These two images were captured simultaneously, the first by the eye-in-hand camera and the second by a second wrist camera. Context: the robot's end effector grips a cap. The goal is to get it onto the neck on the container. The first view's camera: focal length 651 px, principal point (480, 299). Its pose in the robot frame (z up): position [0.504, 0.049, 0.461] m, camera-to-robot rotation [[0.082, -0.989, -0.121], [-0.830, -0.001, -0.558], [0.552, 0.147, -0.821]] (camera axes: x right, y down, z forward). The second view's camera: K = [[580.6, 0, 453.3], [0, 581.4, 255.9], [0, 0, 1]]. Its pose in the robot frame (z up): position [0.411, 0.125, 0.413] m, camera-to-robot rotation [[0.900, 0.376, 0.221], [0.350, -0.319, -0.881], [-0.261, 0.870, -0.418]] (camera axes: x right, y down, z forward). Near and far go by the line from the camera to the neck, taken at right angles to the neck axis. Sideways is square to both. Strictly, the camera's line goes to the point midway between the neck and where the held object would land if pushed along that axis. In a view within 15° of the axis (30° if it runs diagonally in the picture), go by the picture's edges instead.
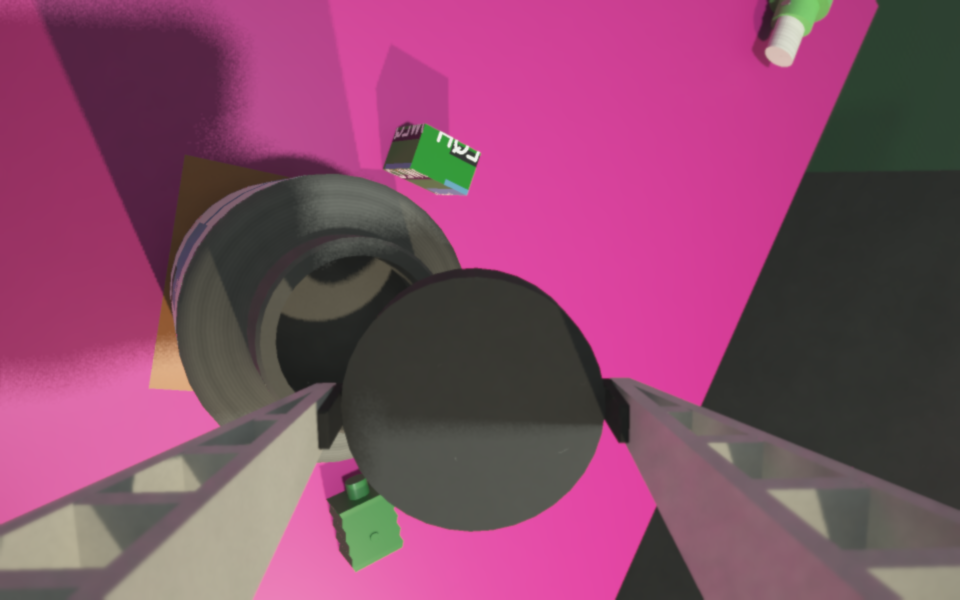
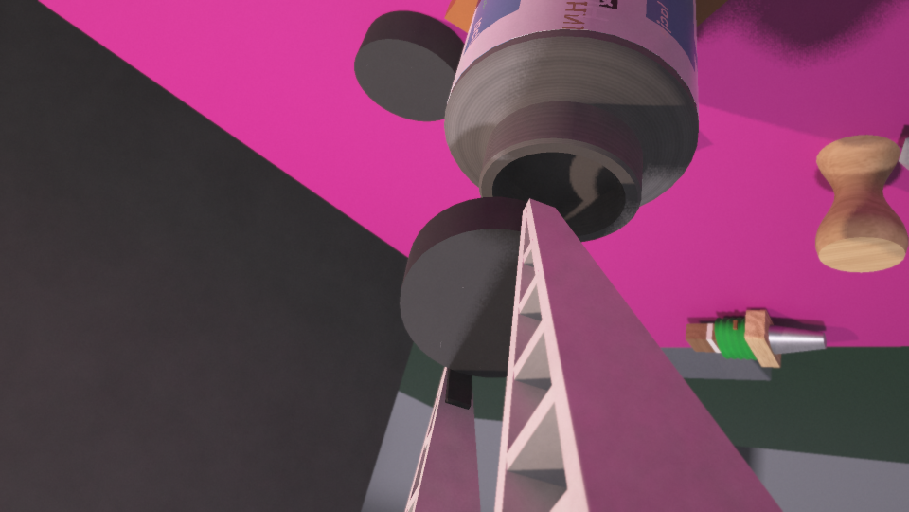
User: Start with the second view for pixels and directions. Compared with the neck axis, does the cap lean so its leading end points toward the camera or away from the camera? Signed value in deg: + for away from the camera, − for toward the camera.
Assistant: +24
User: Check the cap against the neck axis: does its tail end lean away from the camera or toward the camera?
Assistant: toward
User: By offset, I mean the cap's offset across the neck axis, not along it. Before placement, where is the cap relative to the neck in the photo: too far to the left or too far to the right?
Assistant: It's too far to the left.
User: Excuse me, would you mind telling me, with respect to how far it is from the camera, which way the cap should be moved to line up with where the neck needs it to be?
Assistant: Nearer the camera
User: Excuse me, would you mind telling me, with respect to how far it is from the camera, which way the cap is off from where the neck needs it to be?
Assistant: Too far from the camera
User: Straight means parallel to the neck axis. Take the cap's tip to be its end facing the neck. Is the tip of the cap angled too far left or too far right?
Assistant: Too far left
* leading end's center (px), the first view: (473, 383)
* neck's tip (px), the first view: (360, 337)
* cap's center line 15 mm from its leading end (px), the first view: (473, 403)
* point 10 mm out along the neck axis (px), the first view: (372, 345)
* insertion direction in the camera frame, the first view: [-0.44, -0.13, 0.89]
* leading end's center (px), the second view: (493, 273)
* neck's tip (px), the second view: (557, 198)
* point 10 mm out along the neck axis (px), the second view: (553, 224)
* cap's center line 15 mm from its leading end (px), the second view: (493, 302)
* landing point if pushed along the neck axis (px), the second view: (503, 223)
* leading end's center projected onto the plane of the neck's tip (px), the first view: (440, 364)
